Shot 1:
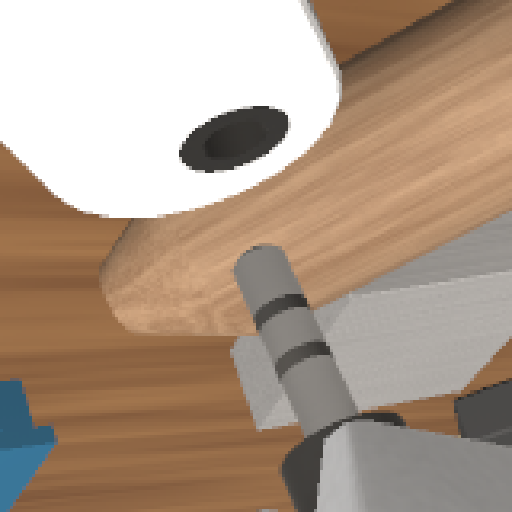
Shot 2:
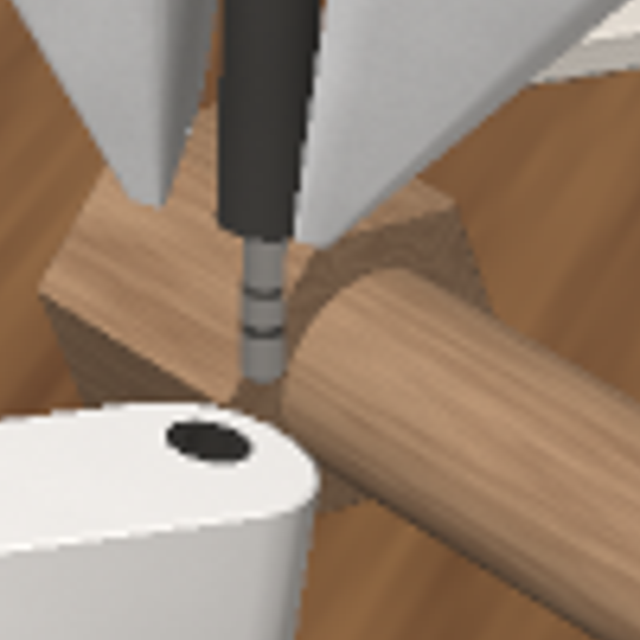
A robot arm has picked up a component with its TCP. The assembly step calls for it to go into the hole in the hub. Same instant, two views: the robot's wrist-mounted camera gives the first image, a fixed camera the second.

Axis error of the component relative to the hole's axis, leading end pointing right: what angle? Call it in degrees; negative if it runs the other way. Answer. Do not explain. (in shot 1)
-4
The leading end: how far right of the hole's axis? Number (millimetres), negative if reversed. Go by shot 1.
-1.3
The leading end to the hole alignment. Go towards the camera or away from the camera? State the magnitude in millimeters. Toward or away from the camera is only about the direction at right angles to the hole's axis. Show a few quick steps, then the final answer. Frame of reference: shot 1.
Shot 1: leading end at (255, 256), hole at (234, 139)
Shot 2: leading end at (261, 376), hole at (209, 442)
Let g be the gap along the axis, d the offset away from shot 1's camera, and s the offset to the right in shot 1
s ≈ -1.3 mm
In shot 1 it looks 7.3 mm out along the axis: 0.88 g + 0.48 d = 7.3
In shot 2 it looks 3.3 mm across the axis (right is positive): 0.87 d - 0.49 s = 3.3
Solving: g = 6.6 mm, d = 3.1 mm
Answer: towards, 3.1 mm
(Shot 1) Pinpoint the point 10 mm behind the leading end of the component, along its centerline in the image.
(316, 390)
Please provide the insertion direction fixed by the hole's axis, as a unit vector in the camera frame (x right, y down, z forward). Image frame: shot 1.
[-0.29, -0.85, 0.44]
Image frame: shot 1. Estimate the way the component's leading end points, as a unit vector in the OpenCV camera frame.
[-0.34, -0.78, 0.52]
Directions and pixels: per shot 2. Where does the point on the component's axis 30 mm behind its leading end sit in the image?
(269, 42)
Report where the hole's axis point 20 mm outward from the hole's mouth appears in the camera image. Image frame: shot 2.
(242, 227)
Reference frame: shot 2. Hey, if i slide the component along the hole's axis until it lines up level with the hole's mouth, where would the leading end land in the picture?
(250, 447)
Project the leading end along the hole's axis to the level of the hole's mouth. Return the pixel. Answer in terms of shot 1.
(223, 167)
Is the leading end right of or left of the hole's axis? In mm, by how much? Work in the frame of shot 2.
right, 3.3 mm
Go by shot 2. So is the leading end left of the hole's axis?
no
